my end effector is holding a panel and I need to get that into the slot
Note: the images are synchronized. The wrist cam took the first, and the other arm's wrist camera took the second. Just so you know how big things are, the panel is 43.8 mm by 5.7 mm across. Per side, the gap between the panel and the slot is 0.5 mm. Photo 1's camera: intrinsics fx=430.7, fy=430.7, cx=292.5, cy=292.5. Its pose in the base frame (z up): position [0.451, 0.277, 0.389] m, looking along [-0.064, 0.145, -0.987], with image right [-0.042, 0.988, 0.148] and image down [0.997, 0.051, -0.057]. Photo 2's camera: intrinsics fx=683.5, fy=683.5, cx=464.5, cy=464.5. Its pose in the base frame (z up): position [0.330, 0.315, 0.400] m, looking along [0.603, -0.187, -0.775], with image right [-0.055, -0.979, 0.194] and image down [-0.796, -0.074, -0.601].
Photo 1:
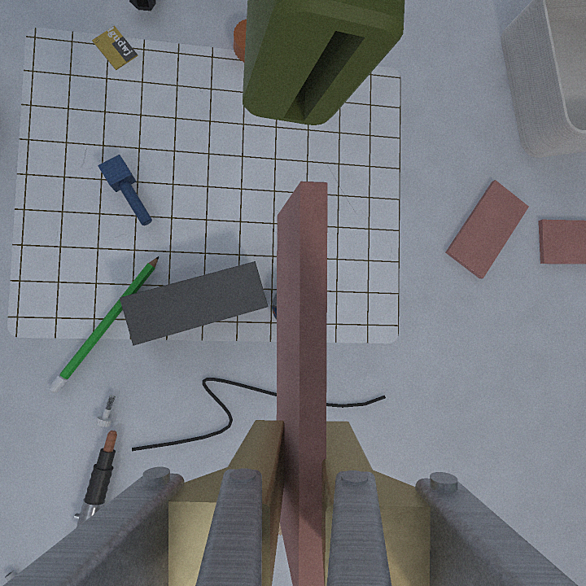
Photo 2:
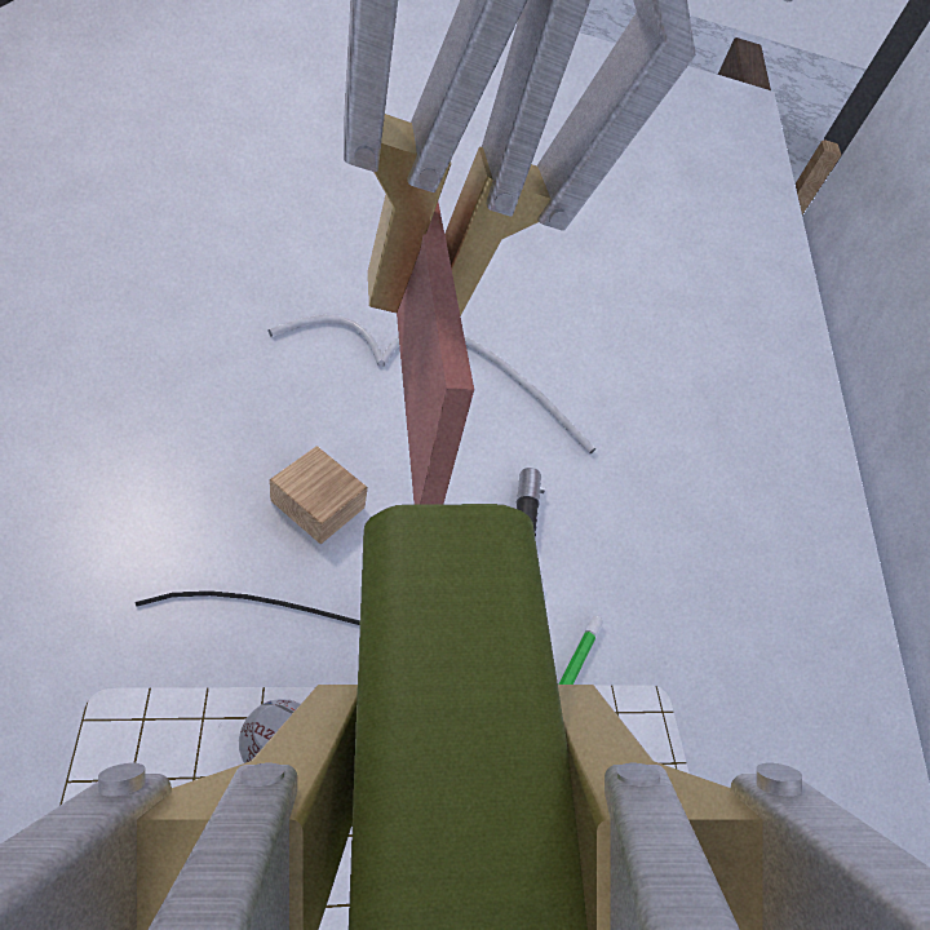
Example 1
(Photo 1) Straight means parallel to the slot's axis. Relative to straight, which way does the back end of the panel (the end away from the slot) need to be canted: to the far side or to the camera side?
Camera side

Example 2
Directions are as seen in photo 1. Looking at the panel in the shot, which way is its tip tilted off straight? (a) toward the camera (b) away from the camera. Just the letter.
a

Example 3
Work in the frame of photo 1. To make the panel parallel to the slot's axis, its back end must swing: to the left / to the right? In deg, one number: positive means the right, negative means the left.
-3

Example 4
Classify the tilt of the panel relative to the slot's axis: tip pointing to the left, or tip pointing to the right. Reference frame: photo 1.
Left

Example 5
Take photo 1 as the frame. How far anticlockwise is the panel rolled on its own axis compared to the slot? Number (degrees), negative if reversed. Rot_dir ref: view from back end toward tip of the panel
+7

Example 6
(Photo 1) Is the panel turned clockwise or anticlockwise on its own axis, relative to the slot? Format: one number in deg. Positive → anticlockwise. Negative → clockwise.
+7

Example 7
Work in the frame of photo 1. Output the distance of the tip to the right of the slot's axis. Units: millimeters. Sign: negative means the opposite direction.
-3.4

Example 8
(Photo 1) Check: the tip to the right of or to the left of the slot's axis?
Left

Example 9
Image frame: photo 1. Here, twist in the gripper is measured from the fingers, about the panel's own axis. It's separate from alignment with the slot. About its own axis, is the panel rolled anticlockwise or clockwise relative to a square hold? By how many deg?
10 deg clockwise

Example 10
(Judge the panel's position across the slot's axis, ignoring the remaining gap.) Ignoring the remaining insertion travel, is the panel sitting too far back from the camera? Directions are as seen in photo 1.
No.
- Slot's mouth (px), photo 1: (316, 85)
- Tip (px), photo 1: (297, 201)
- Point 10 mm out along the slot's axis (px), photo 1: (314, 123)
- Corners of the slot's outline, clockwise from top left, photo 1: (335, 30), (365, 37), (304, 121), (283, 117)
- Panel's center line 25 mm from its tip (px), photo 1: (297, 300)
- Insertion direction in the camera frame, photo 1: [0.05, -1.00, 0.02]
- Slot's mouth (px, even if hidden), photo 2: (430, 586)
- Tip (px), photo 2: (442, 463)
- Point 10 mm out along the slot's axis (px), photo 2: (428, 541)
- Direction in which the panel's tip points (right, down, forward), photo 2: [0.12, 0.75, -0.65]
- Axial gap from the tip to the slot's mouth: 30.4 mm
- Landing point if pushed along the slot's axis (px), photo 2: (448, 585)
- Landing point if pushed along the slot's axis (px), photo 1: (303, 82)

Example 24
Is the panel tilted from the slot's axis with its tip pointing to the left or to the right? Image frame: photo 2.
Right

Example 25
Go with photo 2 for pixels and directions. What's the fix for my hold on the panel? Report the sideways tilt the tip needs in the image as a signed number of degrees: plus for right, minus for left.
-3°
